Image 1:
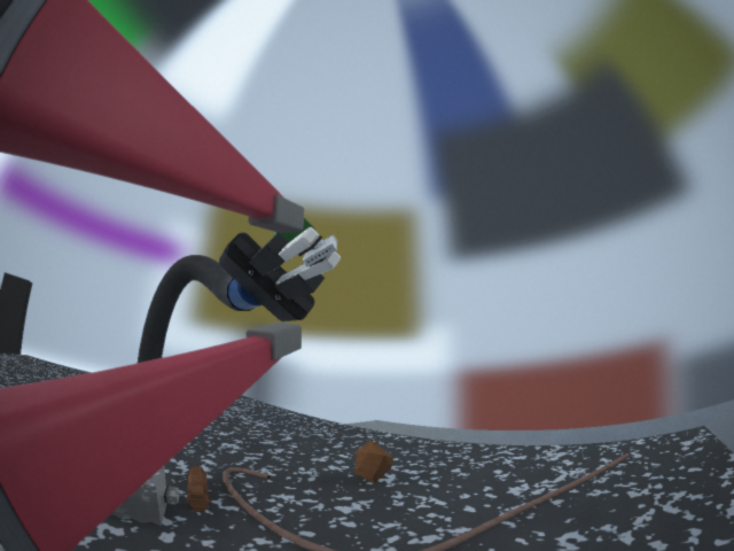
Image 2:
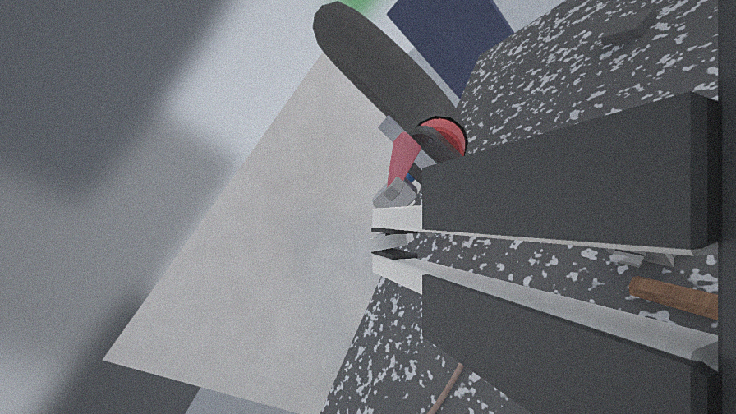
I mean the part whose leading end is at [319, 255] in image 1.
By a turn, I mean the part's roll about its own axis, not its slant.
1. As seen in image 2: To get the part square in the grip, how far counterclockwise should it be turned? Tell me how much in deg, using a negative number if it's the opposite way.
-13
